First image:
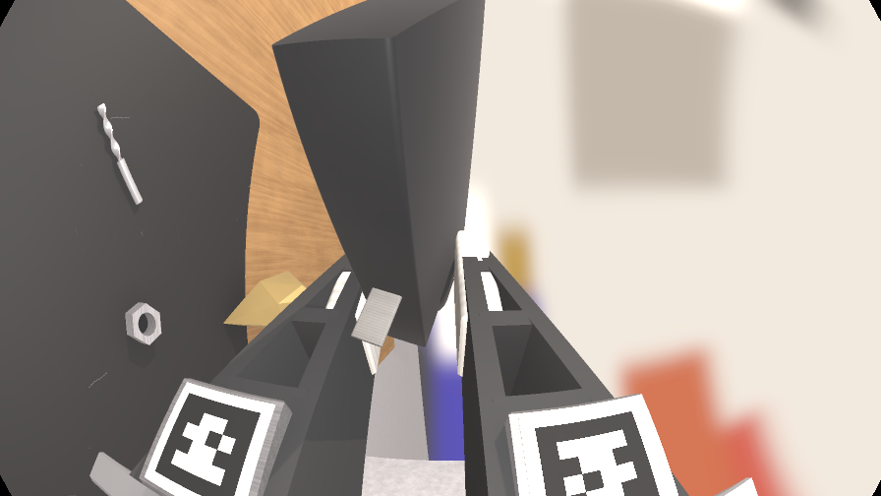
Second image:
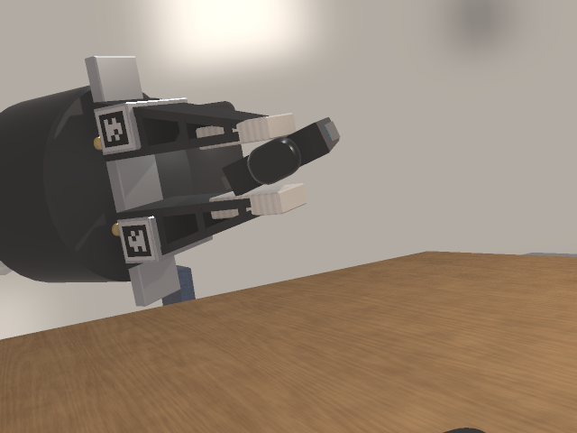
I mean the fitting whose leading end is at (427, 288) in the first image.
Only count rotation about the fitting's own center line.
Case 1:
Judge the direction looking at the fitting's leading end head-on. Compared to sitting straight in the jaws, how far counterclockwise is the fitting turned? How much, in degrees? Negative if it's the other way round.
17
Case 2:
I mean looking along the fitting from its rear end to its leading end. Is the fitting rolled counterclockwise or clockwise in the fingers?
clockwise
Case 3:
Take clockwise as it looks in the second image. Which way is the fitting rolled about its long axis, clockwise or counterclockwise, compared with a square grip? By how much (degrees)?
counterclockwise, 17°
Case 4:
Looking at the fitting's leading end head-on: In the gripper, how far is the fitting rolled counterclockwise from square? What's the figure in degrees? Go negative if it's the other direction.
17
